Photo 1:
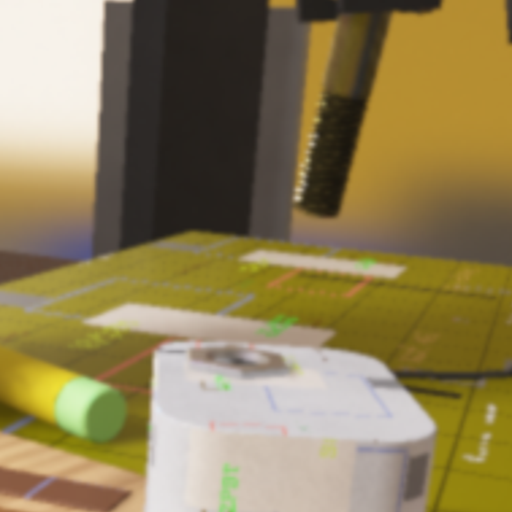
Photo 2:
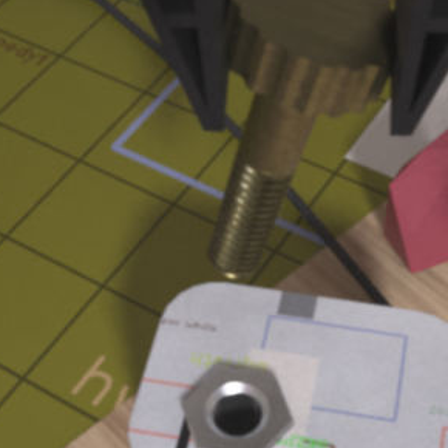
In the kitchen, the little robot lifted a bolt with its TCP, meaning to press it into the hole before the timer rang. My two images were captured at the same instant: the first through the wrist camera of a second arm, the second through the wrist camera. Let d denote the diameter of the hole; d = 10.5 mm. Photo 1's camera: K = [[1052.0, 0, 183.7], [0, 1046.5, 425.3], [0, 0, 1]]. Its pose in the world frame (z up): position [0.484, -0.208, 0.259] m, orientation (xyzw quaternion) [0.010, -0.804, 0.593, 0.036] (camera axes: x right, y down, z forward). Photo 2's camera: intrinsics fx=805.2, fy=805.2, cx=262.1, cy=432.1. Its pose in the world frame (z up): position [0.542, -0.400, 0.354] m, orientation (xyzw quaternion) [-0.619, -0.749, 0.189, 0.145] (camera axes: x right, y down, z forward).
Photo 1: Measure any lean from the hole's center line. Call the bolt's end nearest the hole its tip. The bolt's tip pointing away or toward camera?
away
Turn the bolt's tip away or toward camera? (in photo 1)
toward
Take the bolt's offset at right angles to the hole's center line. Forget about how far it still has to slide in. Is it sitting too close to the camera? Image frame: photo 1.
No
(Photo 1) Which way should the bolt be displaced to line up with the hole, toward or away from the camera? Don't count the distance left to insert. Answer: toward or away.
toward
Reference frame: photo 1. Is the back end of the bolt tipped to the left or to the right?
right
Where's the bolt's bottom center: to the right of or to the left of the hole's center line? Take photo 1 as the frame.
right
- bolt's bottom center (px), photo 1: (316, 209)
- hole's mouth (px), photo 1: (237, 357)
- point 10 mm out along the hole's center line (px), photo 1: (241, 310)
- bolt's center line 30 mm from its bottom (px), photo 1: (353, 61)
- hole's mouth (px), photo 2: (237, 410)
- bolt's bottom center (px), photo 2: (232, 258)
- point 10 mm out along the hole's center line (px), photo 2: (234, 385)
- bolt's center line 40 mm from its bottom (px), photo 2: (298, 67)
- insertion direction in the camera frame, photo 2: [0.02, 0.46, 0.89]
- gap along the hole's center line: 31.4 mm
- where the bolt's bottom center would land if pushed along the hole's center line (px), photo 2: (240, 354)
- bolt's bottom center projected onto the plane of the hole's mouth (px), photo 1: (300, 358)
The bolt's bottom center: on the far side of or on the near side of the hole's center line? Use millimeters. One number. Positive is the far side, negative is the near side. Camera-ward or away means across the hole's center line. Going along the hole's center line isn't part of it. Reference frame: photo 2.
13.8
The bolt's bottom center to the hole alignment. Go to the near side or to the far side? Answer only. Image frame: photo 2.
near side
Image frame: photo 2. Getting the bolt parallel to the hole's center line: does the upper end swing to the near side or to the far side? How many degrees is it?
near side, 1°
